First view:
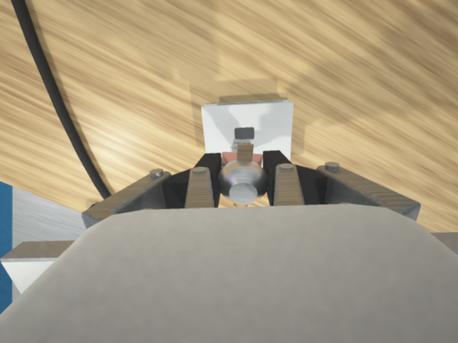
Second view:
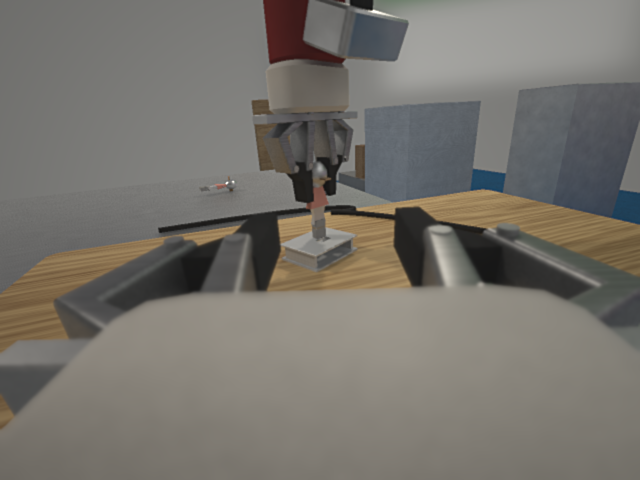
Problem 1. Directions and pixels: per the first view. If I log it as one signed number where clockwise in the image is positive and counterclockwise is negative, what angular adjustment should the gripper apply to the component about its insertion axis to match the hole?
-6°

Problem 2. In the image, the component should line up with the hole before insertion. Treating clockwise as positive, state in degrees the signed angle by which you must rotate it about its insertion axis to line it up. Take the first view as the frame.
-6°

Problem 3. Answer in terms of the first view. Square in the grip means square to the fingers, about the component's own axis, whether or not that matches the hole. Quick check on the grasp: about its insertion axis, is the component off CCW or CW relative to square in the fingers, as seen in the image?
CW

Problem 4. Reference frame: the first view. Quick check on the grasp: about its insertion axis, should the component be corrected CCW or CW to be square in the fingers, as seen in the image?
CCW

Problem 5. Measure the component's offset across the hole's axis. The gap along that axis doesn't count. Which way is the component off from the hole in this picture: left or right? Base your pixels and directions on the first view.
left

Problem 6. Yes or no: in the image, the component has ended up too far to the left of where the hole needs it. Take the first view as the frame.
Yes

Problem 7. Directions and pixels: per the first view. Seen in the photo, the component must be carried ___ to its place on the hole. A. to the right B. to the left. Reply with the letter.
A

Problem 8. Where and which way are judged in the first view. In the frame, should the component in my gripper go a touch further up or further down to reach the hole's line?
up
